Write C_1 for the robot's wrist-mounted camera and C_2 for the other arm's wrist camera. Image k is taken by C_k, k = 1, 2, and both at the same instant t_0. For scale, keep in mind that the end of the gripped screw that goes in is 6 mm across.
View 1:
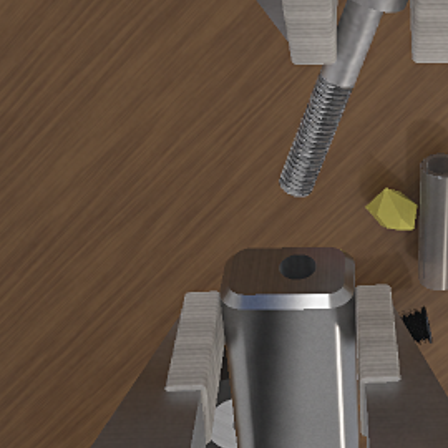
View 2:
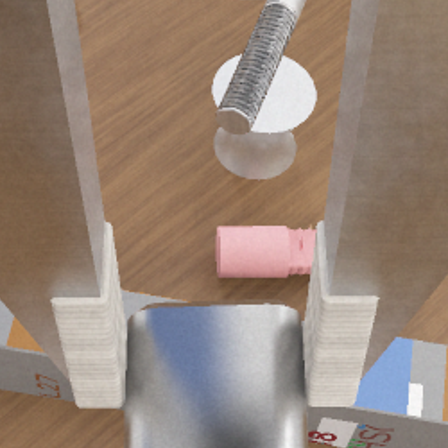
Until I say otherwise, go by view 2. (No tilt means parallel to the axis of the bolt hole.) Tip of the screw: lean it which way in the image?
Right

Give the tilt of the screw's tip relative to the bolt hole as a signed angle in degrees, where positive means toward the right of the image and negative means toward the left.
-20°

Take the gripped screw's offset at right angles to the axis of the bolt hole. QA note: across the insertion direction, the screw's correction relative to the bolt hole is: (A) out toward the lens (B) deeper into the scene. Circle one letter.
B

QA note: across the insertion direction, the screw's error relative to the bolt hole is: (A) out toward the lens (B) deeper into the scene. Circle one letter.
A

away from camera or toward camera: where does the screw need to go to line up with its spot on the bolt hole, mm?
away from camera, 12.0 mm

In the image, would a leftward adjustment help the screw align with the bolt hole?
Yes

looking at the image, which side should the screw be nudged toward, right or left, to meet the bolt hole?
left
